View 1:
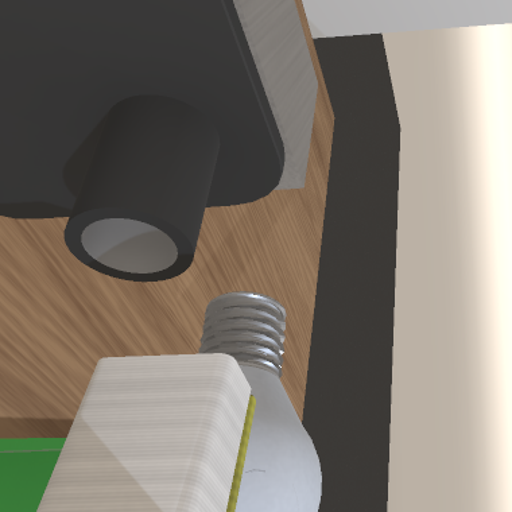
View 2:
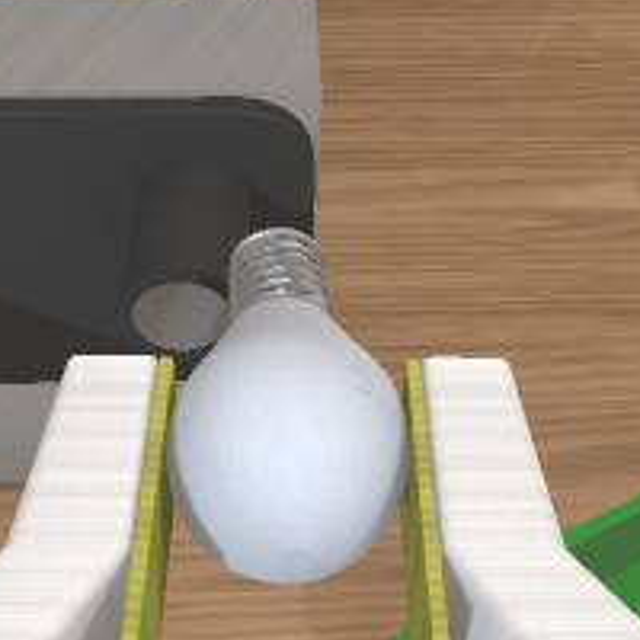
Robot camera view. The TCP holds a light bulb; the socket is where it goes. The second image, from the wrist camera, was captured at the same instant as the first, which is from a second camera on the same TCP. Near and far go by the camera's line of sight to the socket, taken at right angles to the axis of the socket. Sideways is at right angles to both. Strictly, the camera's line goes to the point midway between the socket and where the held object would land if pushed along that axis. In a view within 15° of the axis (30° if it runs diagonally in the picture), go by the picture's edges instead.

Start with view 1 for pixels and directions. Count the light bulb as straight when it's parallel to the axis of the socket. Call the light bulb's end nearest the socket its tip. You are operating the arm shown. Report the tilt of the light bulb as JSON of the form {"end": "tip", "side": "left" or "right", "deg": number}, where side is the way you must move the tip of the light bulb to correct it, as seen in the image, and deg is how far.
{"end": "tip", "side": "right", "deg": 3}

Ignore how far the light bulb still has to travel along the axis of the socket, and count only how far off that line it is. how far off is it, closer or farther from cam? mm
farther, 5.3 mm

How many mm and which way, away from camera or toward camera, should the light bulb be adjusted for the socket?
5.3 mm toward the camera.

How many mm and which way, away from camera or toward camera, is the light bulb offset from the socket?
5.3 mm away from the camera.

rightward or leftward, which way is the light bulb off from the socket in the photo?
rightward

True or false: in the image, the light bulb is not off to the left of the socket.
True
